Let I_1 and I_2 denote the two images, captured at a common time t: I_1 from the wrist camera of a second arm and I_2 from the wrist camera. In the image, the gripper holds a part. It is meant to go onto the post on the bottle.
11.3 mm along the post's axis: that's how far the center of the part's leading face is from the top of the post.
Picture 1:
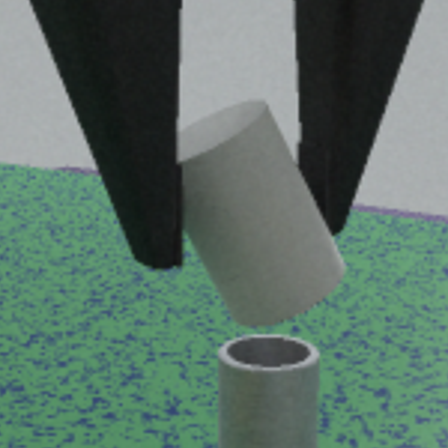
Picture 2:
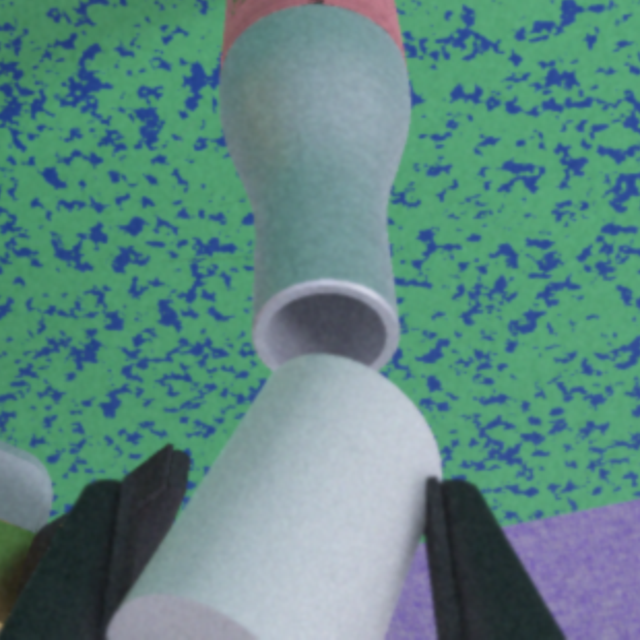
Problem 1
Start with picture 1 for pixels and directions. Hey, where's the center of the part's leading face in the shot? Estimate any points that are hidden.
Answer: [287, 290]
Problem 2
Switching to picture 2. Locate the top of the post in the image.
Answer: [325, 337]
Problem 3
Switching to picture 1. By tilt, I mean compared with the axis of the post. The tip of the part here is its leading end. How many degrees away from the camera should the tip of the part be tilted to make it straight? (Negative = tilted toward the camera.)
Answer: -9°
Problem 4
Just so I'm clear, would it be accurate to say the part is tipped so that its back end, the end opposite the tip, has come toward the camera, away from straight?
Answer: Yes
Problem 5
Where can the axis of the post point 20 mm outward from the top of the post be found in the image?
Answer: [269, 240]
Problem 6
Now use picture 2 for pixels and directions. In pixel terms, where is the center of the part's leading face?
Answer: [348, 440]
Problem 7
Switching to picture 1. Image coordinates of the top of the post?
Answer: [268, 351]
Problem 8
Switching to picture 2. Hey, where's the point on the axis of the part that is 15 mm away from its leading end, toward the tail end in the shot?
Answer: [292, 550]
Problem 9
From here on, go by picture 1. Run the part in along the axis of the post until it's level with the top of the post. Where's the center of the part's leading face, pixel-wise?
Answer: [286, 353]
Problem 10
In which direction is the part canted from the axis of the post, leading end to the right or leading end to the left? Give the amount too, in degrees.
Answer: 25 degrees right
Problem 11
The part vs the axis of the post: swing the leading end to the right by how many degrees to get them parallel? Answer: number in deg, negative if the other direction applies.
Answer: -25
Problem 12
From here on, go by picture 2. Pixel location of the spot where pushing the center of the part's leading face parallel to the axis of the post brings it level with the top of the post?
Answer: [342, 352]
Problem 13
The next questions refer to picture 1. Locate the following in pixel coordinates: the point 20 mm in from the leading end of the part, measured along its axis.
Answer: [236, 191]
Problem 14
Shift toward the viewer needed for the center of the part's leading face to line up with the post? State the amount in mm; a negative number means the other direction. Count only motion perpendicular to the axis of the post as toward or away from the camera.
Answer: -0.6
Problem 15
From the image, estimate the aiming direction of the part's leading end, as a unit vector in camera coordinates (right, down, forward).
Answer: [0.45, 0.84, 0.31]
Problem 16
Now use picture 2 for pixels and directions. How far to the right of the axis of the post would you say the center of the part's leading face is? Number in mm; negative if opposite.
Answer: 1.9
